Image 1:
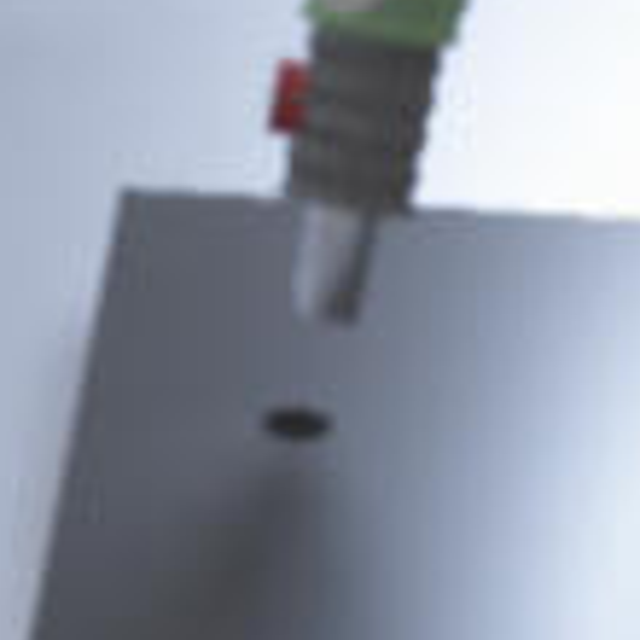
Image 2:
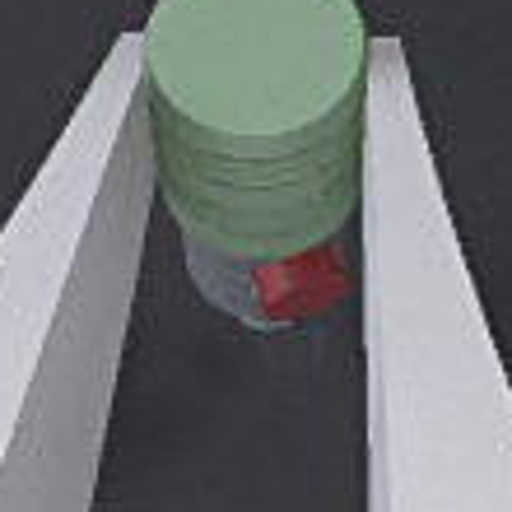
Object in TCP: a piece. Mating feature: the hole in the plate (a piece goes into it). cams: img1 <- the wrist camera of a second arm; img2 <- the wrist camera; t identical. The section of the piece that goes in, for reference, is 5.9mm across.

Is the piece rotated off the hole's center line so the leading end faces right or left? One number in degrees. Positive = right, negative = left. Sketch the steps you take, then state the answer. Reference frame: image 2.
Leading end at (267, 296)
30 mm back along its center line: (258, 120)
If it were straight, that would be at (399, 142)
The difference has a component of 135.8 px left
At about 14.82 px/mm, that's 135.8 / 14.82 = 9.2 mm
Its top leans asin(9.2 / 30) = 18° that way, so its leading end points right
Answer: 18

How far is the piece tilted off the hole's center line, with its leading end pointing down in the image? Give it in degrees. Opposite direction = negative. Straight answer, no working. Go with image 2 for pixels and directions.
1

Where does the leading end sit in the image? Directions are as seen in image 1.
(324, 316)

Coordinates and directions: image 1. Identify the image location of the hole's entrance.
(297, 424)

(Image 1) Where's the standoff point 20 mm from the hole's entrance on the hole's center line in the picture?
(307, 202)

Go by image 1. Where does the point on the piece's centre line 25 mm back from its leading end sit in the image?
(383, 15)

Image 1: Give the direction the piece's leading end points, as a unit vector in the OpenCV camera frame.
[-0.19, 0.93, 0.32]

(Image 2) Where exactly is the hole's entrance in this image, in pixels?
(289, 338)

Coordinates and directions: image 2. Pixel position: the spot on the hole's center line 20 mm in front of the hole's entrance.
(370, 252)

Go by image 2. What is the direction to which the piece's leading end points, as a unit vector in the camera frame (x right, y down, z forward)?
[-0.03, 0.56, 0.83]

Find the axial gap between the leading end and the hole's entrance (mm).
8.3 mm

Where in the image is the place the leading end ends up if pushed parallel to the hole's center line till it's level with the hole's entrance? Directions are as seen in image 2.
(239, 330)

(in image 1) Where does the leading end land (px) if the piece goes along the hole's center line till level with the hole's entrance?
(319, 404)
